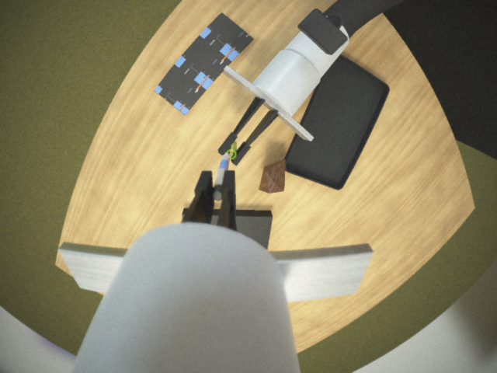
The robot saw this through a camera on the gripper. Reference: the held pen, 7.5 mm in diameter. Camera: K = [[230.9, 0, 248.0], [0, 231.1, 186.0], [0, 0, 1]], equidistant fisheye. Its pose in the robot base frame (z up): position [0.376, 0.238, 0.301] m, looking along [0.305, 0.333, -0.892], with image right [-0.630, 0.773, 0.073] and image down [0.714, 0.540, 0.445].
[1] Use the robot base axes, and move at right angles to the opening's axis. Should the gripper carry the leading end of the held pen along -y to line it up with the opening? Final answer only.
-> no
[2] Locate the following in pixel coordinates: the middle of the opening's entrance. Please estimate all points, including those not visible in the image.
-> (231, 154)
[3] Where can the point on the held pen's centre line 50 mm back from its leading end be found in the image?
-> (223, 169)
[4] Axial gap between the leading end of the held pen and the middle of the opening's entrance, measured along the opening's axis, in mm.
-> Hard to tell from this far: roughly 0 to 18 mm. A closer look would settle it.
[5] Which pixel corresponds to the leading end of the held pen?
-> (227, 153)
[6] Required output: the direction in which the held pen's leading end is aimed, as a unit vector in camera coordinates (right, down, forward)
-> [-0.03, -0.39, 0.92]
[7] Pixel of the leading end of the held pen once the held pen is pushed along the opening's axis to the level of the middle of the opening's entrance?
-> (227, 149)
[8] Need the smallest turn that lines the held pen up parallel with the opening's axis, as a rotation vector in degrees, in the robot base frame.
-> [-1, 1, 0]
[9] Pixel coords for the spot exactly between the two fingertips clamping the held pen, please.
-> (219, 187)
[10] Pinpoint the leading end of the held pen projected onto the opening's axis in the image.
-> (230, 158)
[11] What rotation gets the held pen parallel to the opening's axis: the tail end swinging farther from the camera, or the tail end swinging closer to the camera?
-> farther
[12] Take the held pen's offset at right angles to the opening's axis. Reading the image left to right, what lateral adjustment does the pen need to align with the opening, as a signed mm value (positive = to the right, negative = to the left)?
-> +4.3 mm
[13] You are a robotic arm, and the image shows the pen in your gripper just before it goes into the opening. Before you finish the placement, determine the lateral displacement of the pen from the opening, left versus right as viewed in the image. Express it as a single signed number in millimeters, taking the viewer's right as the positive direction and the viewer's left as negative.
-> -4.3 mm
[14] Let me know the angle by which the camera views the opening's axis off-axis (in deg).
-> 17 deg
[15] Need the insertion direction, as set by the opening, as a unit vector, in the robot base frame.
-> [-0.01, 0.05, -1.00]
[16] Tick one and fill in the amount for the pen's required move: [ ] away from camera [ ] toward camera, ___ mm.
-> Away from camera, 4.9 mm
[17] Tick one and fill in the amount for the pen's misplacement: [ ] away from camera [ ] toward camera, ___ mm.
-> Toward camera, 4.9 mm
